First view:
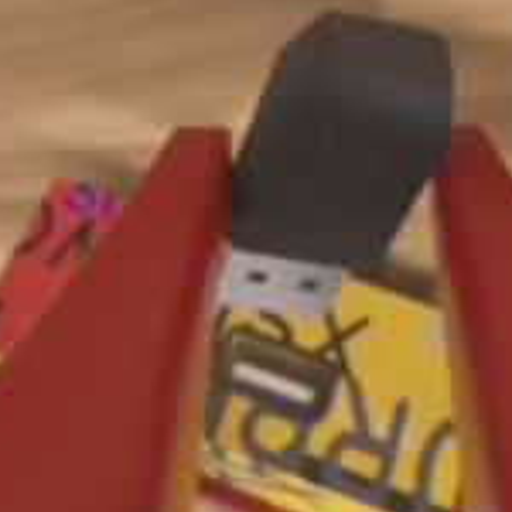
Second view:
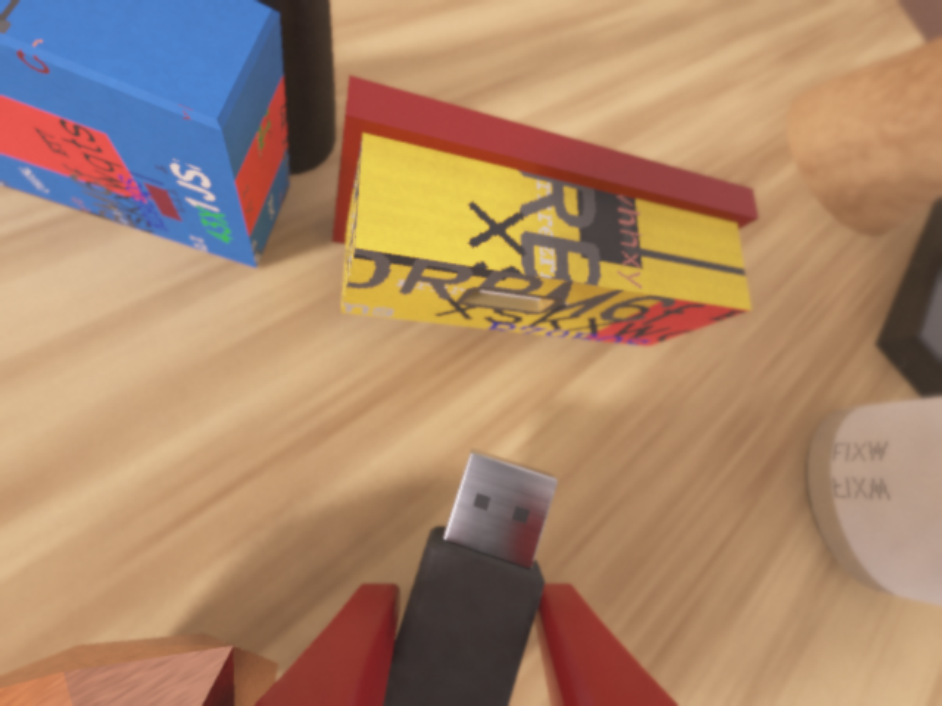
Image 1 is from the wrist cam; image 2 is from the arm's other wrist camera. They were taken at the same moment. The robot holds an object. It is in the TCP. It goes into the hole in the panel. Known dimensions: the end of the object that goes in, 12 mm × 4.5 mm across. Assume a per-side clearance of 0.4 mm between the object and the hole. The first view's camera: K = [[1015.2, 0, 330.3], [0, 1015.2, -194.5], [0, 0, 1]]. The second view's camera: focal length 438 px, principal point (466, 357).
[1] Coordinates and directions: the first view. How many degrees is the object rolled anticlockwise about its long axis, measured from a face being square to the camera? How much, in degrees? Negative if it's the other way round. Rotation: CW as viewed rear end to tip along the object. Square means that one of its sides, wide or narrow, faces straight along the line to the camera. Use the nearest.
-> 23

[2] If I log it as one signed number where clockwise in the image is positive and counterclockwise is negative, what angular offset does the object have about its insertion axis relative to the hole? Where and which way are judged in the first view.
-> -19°

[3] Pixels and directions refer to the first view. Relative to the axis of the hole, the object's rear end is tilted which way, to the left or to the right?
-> Right

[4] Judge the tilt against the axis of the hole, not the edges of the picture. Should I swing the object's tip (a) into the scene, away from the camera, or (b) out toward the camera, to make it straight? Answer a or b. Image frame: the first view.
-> a

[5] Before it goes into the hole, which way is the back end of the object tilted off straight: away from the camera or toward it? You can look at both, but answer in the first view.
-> The back end is tilted 7° away from the camera.
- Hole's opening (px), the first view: (275, 372)
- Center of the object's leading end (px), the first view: (267, 291)
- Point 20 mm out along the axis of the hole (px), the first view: (268, 304)
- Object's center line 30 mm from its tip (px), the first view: (360, 102)
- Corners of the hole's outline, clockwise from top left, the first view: (234, 331), (333, 369), (318, 415), (217, 375)
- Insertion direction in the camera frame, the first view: [0.00, 0.74, 0.68]
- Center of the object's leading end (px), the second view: (513, 462)
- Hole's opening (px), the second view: (509, 301)
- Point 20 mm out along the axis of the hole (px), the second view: (512, 438)
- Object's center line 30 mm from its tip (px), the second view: (444, 685)
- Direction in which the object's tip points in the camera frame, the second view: [0.30, -0.95, 0.07]
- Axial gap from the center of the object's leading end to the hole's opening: 23 mm
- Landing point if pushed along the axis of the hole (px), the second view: (508, 301)
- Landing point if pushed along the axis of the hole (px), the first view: (275, 372)
